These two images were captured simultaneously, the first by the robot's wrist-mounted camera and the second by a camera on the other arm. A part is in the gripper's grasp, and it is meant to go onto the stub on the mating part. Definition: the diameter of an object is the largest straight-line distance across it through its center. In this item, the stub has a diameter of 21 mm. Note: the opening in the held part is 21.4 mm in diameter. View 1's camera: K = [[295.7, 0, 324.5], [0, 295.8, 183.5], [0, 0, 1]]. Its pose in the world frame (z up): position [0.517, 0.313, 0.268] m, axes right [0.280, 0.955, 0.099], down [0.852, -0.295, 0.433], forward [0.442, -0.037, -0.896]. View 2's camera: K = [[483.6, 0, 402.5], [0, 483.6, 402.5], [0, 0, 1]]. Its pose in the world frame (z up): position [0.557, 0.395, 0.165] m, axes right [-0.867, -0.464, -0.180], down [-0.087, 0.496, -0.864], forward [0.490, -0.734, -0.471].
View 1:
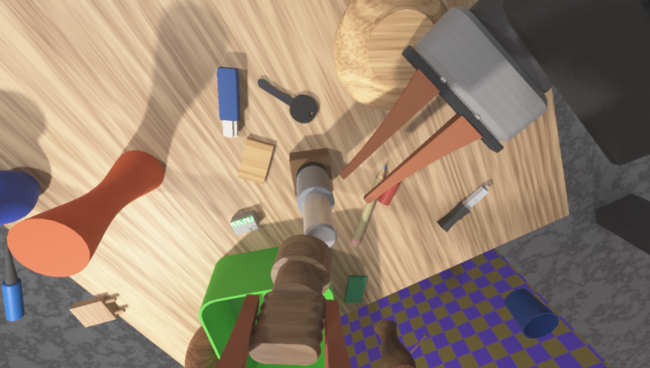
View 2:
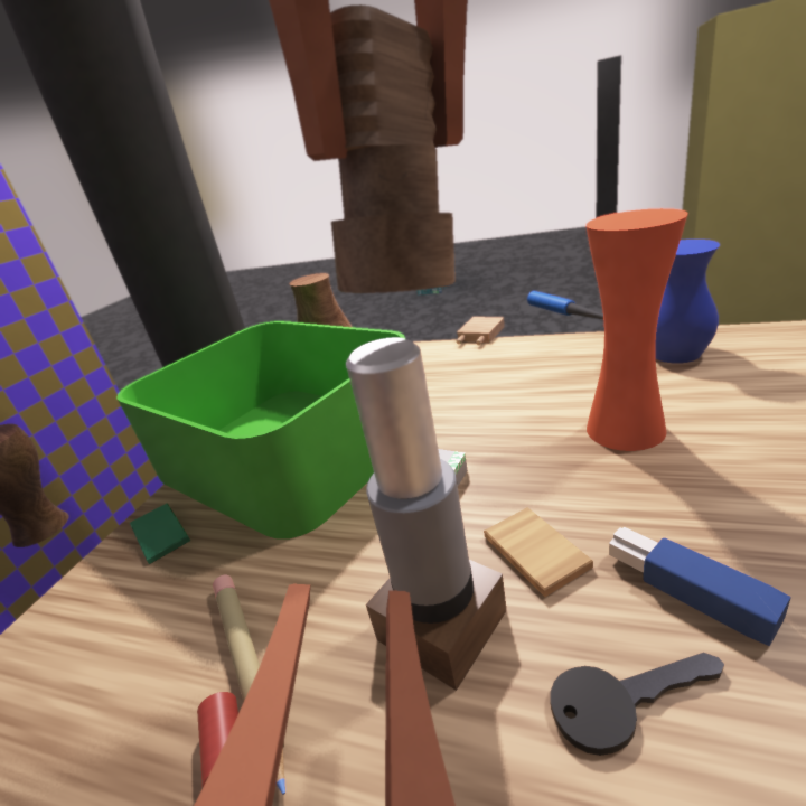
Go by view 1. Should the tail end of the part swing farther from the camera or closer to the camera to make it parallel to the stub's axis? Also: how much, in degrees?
2 degrees closer

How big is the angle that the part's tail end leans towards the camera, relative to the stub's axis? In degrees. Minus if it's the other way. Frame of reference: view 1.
-2

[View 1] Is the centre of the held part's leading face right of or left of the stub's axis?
Left

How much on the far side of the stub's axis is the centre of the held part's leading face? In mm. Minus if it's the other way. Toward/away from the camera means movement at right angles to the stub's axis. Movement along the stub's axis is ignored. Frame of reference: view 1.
0.0

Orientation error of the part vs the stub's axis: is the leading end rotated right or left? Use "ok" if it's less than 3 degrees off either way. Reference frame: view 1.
Right

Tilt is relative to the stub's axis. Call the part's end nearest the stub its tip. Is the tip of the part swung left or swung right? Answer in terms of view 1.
It's swung right.
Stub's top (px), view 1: (321, 238)
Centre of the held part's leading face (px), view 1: (305, 256)
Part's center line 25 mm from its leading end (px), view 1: (297, 289)
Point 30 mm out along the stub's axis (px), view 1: (326, 271)
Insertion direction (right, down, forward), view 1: [-0.10, -0.43, 0.90]
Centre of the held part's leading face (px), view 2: (396, 286)
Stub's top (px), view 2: (382, 351)
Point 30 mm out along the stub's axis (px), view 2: (357, 239)
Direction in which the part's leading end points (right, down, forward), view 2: [0.07, 0.94, 0.32]
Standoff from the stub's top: 14.9 mm
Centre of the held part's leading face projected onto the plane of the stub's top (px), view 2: (406, 336)
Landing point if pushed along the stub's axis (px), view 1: (304, 240)

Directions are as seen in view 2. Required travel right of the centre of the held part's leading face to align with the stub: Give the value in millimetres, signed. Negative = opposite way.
-7.4

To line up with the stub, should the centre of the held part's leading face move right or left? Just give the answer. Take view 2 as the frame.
Left
